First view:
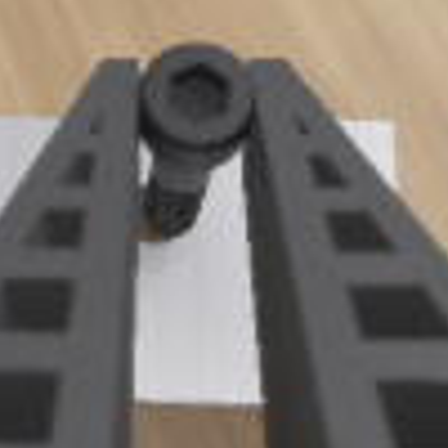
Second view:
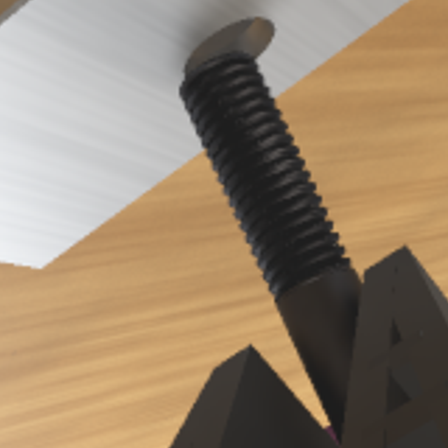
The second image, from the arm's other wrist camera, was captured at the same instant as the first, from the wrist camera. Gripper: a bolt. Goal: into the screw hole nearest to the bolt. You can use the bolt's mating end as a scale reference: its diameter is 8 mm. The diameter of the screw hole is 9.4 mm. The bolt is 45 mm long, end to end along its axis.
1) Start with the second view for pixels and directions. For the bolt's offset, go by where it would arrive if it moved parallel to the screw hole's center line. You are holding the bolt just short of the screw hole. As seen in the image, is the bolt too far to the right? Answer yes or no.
No
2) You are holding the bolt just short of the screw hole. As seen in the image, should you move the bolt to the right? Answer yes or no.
Yes
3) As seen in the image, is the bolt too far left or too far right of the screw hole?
Too far left
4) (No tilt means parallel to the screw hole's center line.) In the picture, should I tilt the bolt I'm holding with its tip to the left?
Yes
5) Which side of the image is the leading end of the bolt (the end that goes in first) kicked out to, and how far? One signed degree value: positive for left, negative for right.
-3.5°
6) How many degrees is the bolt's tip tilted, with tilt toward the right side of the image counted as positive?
3.5°
